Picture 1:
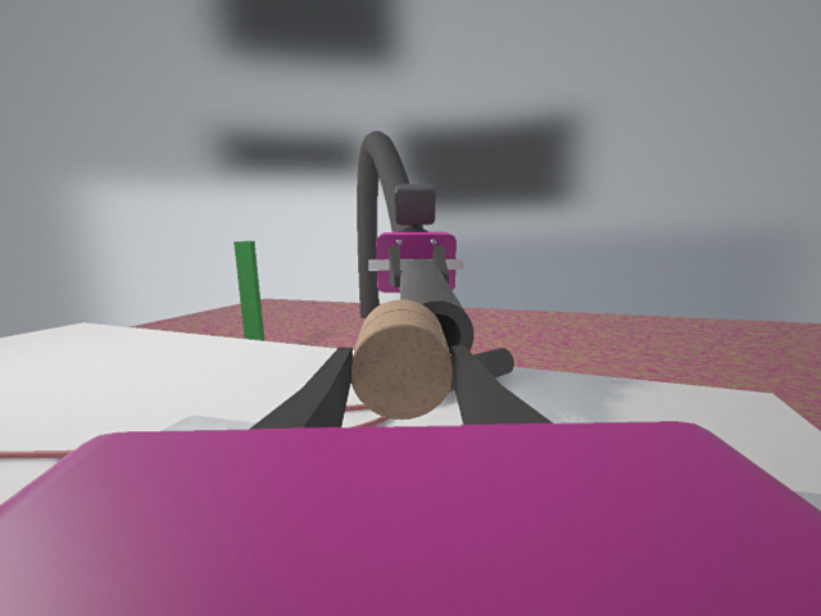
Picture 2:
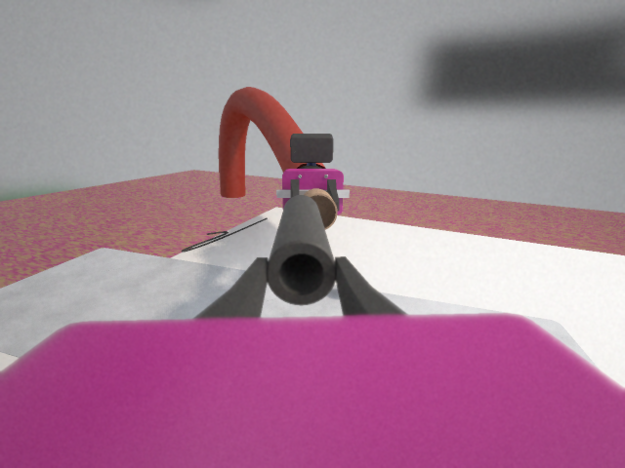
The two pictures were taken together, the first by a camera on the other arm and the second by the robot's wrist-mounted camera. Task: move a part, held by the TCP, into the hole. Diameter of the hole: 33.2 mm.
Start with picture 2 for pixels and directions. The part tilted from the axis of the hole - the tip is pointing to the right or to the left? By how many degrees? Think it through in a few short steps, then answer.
Tip at (301, 212)
50 mm back along its center line: (301, 226)
If it were straight, that would be at (301, 226)
The difference has a component of 0.0 px to the left
At about 1.31 px/mm, that's 0.0 / 1.31 = 0.0 mm
Its tail end leans asin(0.0 / 50) = 0° that way
So: 0 degrees

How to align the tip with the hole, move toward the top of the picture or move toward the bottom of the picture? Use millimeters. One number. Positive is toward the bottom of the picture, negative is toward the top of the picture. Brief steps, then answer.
Tip at (301, 212), hole at (318, 212)
Gap along the axis ≈ 1.5 mm
Pushed straight in, it lands at (301, 212)
Its miss has a component of 0.8 px toward the top of the picture
Scale that way ≈ 1.05 px/mm
Offset = 0.8 / 1.05 = 0.8 mm
So: 0.8

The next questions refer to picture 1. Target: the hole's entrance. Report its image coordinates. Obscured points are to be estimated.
(401, 339)

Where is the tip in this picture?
(437, 336)

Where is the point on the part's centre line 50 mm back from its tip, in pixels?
(429, 307)

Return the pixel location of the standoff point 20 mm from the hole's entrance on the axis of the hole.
(401, 325)

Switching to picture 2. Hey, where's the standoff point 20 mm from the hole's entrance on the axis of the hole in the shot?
(319, 217)

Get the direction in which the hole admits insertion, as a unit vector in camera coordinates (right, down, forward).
[-0.04, -0.28, 0.96]

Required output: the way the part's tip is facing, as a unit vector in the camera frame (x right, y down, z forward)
[-0.04, -0.28, 0.96]

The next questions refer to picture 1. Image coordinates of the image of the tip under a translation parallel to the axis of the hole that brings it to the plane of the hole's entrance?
(437, 337)

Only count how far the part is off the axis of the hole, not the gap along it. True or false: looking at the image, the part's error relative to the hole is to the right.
True

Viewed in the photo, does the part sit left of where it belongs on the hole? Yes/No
No
